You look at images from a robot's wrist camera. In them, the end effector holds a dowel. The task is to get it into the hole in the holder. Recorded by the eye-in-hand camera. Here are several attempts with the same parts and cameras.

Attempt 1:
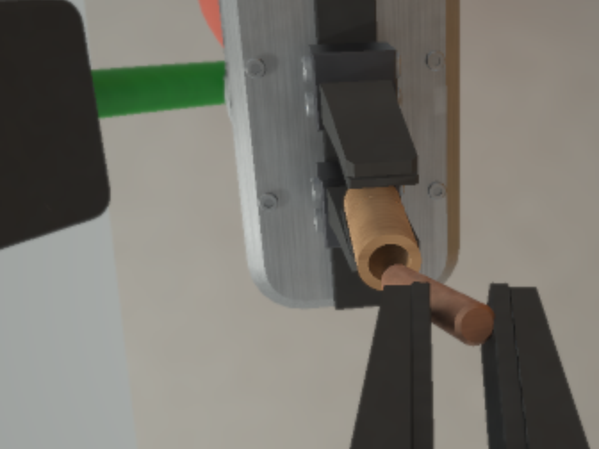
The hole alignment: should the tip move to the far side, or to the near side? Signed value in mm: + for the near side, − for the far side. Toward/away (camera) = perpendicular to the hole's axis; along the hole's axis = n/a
-3.6

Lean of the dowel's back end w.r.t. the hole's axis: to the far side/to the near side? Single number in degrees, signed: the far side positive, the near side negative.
-17

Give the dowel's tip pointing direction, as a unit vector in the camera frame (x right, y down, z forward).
[-0.32, -0.14, 0.94]

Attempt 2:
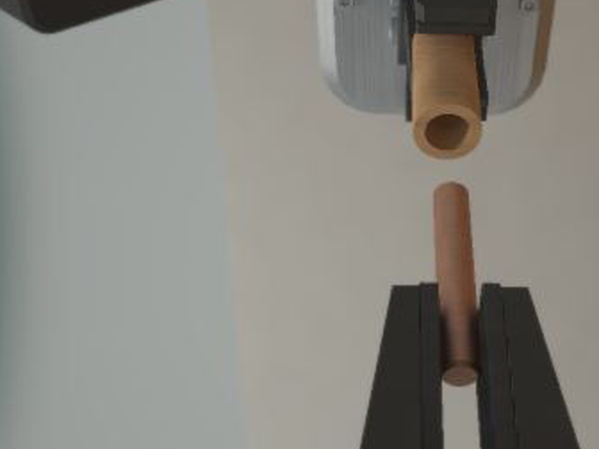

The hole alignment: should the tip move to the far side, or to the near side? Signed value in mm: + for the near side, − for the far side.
0.0

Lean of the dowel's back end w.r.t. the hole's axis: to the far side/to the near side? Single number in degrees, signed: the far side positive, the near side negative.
0

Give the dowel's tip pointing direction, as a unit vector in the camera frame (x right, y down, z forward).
[-0.01, -0.73, 0.68]

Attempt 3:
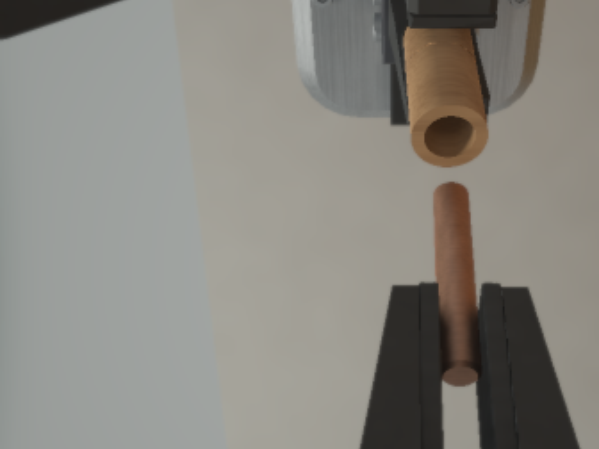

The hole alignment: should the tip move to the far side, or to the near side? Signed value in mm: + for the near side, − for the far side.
7.3

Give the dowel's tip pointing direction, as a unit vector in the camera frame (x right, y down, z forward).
[-0.01, -0.73, 0.68]

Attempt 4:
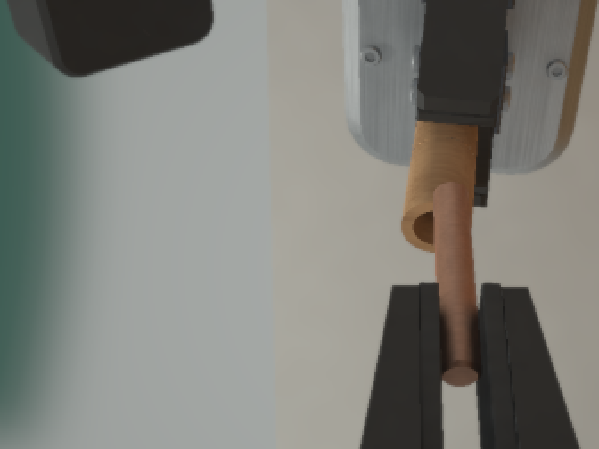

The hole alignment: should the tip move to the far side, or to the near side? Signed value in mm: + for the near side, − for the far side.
-8.0

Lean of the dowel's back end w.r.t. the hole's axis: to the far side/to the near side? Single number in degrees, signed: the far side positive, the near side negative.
0

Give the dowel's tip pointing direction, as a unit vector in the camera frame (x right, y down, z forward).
[-0.01, -0.73, 0.68]

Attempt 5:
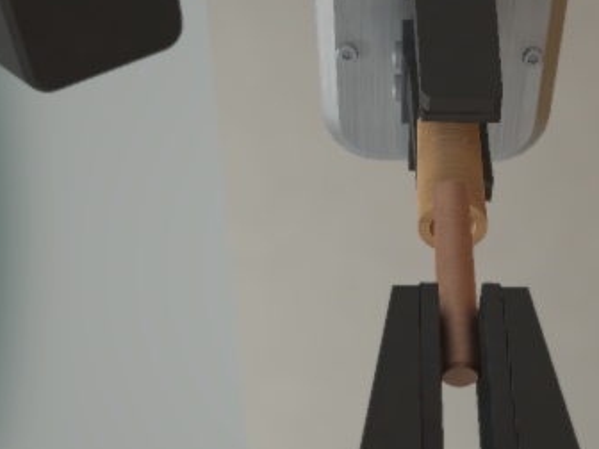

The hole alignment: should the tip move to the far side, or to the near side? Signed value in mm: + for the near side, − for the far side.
-9.4

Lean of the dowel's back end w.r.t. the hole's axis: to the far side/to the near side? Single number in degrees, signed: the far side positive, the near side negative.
0

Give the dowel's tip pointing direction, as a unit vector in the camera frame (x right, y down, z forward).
[-0.01, -0.74, 0.67]

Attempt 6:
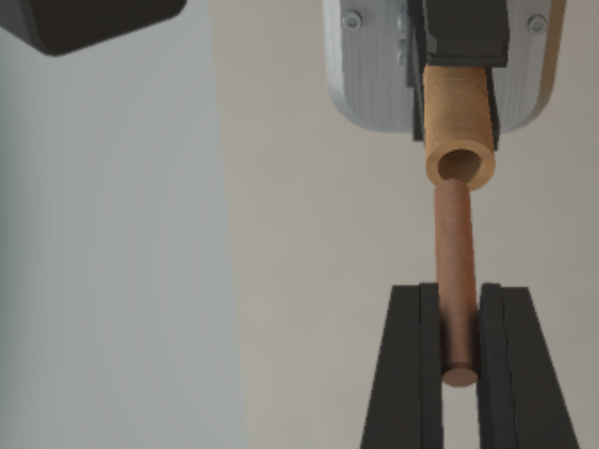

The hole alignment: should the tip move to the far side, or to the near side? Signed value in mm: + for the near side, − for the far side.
-3.8

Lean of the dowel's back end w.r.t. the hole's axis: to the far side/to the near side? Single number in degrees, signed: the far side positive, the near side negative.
2

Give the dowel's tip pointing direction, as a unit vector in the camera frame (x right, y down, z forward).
[-0.01, -0.75, 0.66]

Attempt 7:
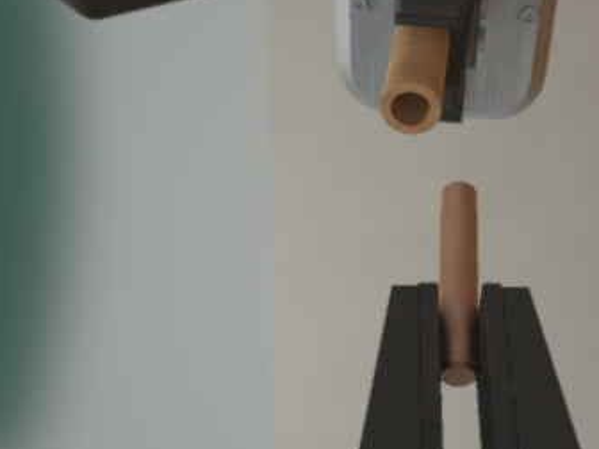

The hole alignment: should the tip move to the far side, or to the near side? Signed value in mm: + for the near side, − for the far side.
-7.1

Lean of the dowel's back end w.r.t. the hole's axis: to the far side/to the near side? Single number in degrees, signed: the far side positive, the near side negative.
2

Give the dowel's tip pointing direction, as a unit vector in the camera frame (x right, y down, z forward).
[0.03, -0.74, 0.68]
